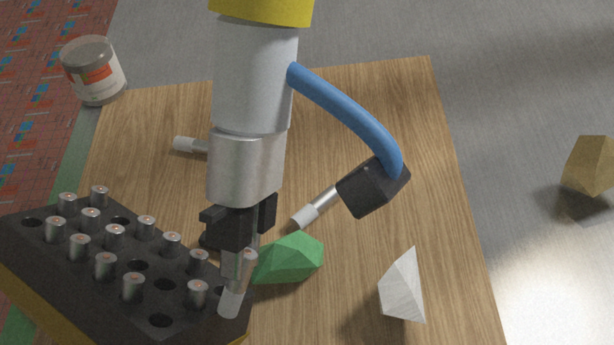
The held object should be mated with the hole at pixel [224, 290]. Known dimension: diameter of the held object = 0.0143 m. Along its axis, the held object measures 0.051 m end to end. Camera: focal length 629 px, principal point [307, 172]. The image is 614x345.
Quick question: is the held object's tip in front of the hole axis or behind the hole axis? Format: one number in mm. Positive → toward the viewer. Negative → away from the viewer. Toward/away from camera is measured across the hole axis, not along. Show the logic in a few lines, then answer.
Tip at [227, 312], hole at [224, 290]
Gap along the axis ≈ 0.8 mm
Pushed straight in, it lands at [226, 313]
Its miss has a component of 21.4 px toward the viewer
Scale that way ≈ 0.82 px/mm
Offset = 21.4 / 0.82 = 26.1 mm
Answer: 26.1

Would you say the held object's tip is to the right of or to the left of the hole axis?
Right

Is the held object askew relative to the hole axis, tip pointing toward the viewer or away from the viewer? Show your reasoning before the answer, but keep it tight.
If it were straight, the held object would be seen about 55° from end-on
It's seen about 53° from end-on
Its back end leans 55 - 53 = 2° toward the viewer, so its tip points away from the viewer
Answer: Away

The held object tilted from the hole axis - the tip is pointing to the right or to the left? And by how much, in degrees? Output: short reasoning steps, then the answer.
Tip at [227, 312]
50 mm back along its center line: [247, 252]
If it were straight, that would be at [240, 248]
The difference has a component of 7.4 px to the right
At about 1.54 px/mm, that's 7.4 / 1.54 = 4.8 mm
Its back end leans asin(4.8 / 50) = 6° that way, so its tip points to the left
Answer: Left, 6°

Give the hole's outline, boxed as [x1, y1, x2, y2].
[213, 284, 234, 297]

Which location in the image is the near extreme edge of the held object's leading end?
[225, 318]

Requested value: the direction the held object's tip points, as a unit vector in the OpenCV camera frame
[-0.32, 0.86, 0.39]
